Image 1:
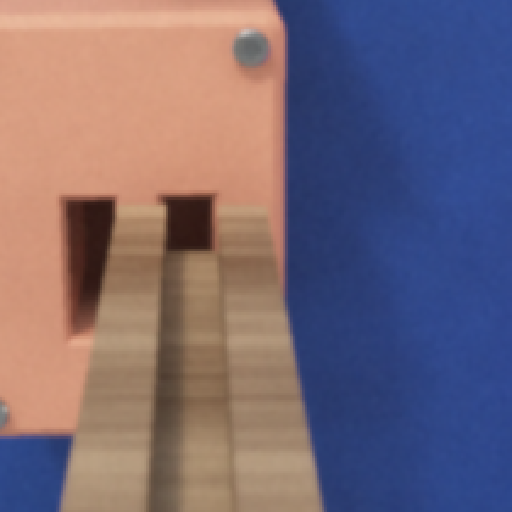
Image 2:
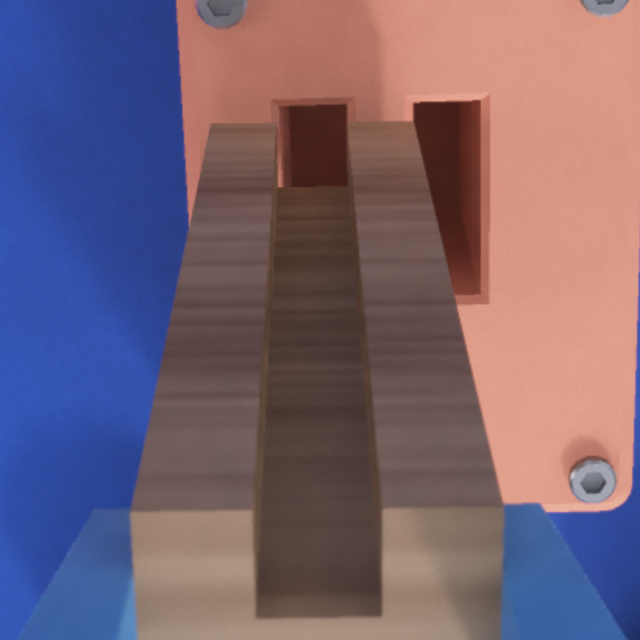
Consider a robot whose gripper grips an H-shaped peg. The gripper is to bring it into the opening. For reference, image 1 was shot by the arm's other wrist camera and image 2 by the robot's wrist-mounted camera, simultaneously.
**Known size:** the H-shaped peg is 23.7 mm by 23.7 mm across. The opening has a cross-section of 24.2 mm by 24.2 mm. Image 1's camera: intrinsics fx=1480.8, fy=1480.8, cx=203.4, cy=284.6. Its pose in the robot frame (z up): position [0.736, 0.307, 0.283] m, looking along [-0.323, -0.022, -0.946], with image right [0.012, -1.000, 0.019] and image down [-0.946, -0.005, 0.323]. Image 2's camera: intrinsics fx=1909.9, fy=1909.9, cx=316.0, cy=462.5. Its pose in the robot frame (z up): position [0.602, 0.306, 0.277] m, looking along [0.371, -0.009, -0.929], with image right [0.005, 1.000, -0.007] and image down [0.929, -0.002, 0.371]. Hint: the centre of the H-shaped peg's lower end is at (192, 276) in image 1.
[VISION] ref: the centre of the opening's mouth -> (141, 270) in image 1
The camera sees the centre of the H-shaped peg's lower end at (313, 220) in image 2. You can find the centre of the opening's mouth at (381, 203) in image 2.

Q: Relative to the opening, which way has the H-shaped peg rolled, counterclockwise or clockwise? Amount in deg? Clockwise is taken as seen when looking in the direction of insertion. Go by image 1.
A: clockwise, 1°
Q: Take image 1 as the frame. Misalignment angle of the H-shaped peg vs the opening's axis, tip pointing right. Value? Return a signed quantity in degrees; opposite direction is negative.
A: 1
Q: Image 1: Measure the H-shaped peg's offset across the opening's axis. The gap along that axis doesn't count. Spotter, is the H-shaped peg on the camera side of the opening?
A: Yes
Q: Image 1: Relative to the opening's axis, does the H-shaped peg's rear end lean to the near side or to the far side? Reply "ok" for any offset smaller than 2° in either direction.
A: ok
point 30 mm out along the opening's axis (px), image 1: (137, 335)
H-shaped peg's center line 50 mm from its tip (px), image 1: (191, 392)
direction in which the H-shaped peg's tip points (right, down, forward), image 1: [-0.01, -0.31, 0.95]
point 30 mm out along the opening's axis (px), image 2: (388, 272)
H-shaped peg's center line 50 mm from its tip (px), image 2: (315, 362)
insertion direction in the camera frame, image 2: [0.01, -0.37, 0.93]
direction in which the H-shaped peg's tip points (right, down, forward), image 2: [-0.01, -0.39, 0.92]
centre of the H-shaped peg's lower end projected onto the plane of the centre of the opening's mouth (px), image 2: (313, 210)
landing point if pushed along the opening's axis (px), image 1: (191, 266)
